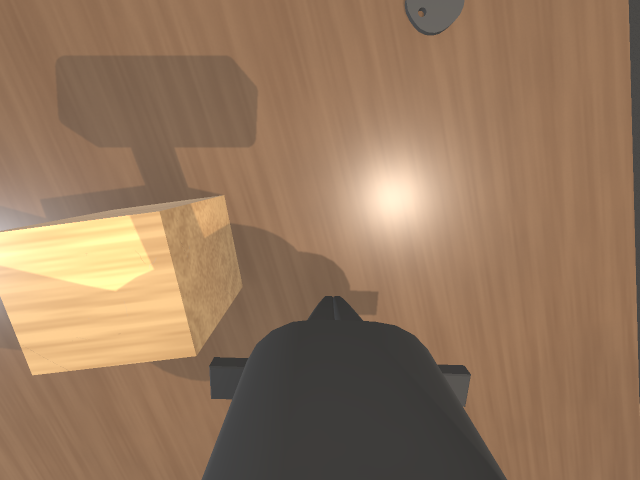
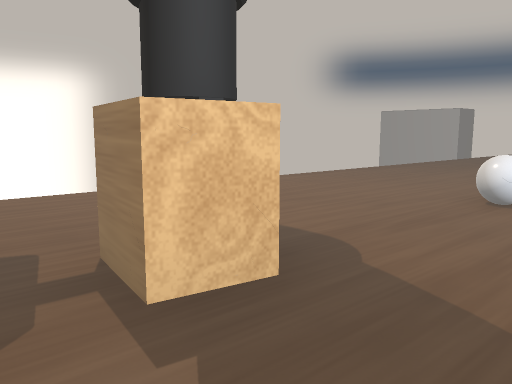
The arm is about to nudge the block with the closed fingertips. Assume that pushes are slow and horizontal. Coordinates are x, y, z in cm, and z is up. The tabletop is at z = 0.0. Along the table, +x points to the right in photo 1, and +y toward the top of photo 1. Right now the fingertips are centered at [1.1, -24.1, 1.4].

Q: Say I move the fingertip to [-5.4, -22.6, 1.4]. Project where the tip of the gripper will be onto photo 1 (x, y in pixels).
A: [213, 284]

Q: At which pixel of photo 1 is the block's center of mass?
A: [146, 268]

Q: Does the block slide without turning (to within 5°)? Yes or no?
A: No

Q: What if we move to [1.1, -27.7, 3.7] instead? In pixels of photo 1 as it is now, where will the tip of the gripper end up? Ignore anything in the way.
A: [333, 394]
